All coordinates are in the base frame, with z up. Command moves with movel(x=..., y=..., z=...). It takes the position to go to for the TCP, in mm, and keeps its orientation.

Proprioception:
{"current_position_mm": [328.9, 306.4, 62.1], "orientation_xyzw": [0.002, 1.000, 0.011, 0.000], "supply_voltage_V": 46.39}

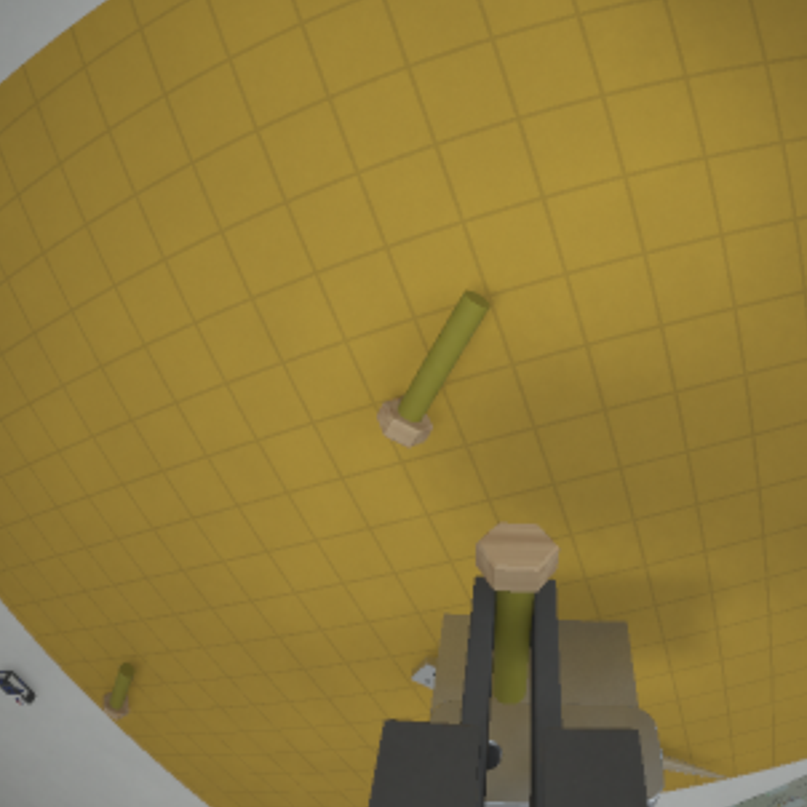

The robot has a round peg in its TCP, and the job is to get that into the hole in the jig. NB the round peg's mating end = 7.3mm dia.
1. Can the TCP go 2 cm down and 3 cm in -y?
movel(x=328.9, y=276.4, z=42.1)

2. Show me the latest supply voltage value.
46.39 V
